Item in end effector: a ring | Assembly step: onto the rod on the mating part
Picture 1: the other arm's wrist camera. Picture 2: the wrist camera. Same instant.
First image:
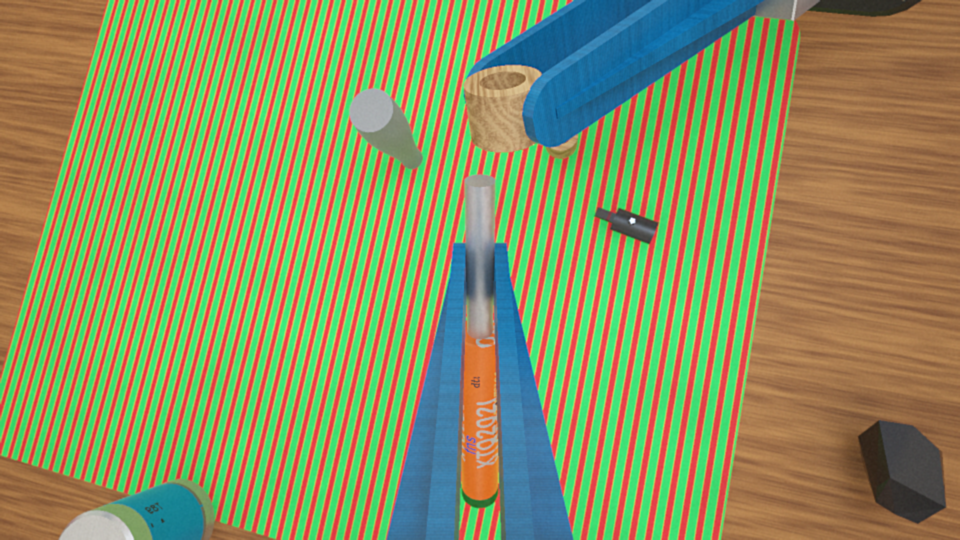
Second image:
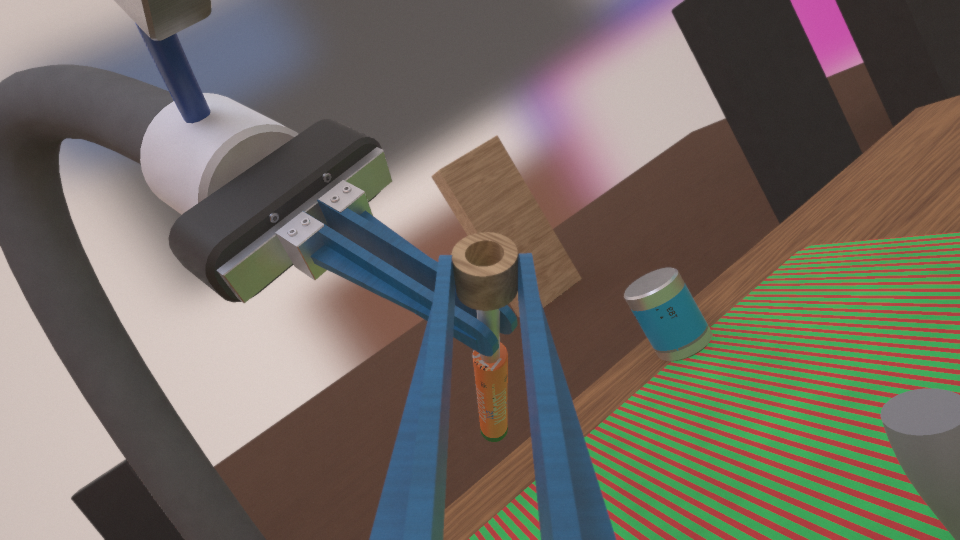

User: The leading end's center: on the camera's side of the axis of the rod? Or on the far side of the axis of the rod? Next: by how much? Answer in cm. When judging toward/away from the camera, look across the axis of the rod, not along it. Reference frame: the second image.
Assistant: 1.1 cm to the camera's side
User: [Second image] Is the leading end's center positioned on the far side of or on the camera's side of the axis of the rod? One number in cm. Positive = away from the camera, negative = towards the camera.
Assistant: -1.1
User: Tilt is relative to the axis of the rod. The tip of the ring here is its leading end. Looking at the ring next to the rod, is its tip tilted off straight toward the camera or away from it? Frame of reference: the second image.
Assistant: Its tip is tilted off toward the camera.
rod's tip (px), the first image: (479, 180)
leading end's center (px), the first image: (507, 134)
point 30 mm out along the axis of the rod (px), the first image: (479, 73)
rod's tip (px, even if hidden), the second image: (486, 282)
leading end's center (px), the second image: (487, 288)
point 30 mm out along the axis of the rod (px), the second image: (483, 228)
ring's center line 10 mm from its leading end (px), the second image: (485, 266)
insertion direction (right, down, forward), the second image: [0.04, 0.60, 0.80]
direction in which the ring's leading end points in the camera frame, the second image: [0.06, 0.73, 0.68]
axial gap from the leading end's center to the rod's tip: 1.1 cm
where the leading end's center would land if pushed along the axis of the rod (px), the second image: (488, 306)
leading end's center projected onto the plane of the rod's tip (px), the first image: (506, 171)
